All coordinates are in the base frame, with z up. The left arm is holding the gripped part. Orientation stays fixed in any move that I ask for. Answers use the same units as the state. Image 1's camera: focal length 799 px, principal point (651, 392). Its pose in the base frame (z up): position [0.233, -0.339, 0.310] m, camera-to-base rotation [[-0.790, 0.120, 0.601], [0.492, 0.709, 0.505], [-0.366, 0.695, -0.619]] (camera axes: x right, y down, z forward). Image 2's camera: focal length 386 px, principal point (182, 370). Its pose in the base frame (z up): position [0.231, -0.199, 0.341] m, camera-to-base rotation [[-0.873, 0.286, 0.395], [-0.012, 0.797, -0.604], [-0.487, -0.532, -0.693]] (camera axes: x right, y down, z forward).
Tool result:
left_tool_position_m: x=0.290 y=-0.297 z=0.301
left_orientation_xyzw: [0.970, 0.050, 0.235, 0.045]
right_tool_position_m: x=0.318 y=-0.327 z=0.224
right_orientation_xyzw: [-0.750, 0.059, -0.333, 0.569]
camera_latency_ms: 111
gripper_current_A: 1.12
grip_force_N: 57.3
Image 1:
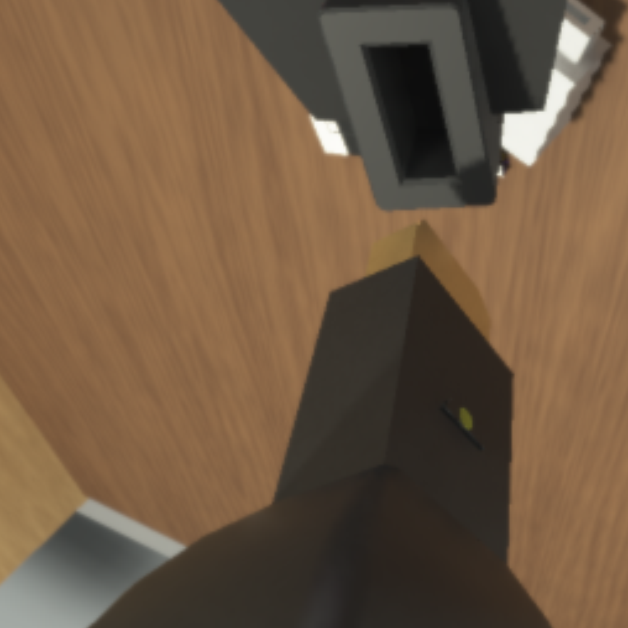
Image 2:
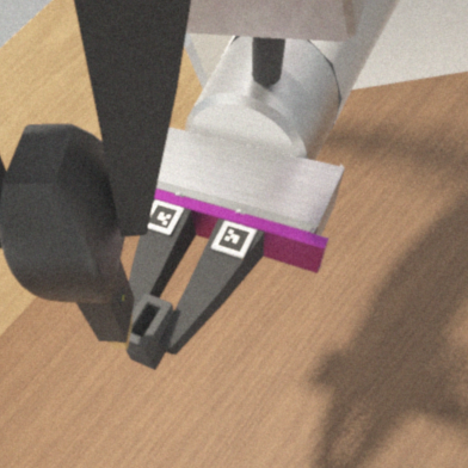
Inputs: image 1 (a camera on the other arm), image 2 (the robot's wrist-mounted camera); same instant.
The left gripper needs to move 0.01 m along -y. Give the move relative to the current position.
x=0.000 y=-0.010 z=0.000
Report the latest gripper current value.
1.12 A
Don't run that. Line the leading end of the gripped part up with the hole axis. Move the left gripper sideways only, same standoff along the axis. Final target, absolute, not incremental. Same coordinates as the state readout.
x=0.283 y=-0.310 z=0.301
